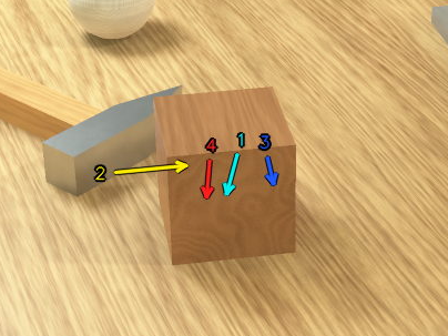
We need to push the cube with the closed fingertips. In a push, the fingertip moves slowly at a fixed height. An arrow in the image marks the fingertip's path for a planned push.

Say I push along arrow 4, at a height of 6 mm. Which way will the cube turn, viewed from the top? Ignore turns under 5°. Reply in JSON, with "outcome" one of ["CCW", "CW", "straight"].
{"outcome": "CCW"}
